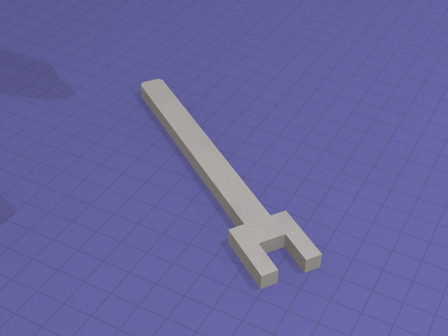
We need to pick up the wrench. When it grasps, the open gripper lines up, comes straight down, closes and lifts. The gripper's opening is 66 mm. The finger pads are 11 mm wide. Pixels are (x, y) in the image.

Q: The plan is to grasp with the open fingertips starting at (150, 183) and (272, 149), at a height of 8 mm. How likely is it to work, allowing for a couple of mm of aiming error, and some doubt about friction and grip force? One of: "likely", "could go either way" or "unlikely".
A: could go either way
